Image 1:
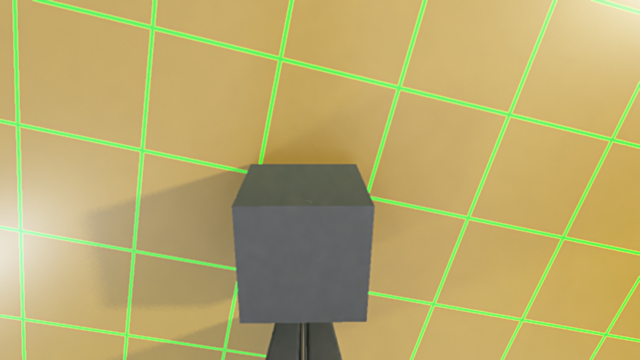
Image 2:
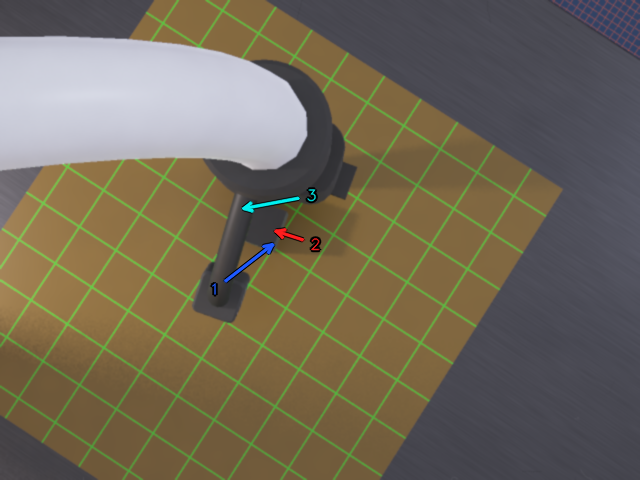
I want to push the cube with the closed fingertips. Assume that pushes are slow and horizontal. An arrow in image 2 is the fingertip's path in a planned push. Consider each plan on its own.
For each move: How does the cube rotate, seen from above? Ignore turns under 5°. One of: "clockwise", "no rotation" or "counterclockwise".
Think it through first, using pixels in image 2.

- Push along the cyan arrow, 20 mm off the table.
Center of mass: (261, 225)
Path: (298, 198) to (243, 208)
Looking along the push, its line passes 15 mm right of the center of mass.
Pushing on the right turns it counterclockwise.
Answer: counterclockwise

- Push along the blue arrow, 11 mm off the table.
Center of mass: (261, 225)
Path: (225, 280) to (272, 244)
Looking along the push, its line passes 17 mm right of the center of mass.
Pushing on the right turns it counterclockwise.
Answer: counterclockwise
